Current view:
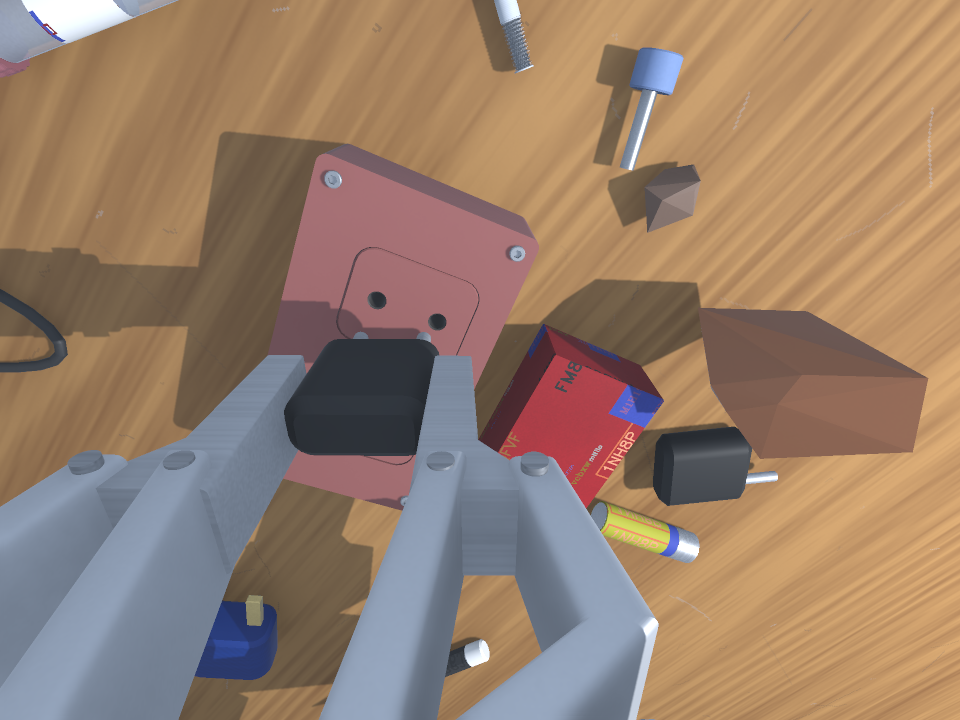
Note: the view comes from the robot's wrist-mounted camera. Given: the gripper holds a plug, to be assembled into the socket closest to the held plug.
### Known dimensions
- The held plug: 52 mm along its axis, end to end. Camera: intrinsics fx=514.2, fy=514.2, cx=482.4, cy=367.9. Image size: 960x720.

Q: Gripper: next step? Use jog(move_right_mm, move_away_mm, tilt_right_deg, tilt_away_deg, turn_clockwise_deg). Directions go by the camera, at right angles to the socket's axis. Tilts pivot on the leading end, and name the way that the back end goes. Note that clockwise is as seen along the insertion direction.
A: jog(2.3, -8.8, 3, 0, 22)
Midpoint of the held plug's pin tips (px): [392, 337]
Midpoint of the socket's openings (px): [407, 311]
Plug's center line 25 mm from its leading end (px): [377, 376]
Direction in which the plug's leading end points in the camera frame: [0.00, -0.46, 0.89]
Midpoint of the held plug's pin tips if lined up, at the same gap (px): [407, 313]
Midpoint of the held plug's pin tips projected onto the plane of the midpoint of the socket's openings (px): [393, 335]
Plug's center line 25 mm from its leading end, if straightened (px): [382, 377]
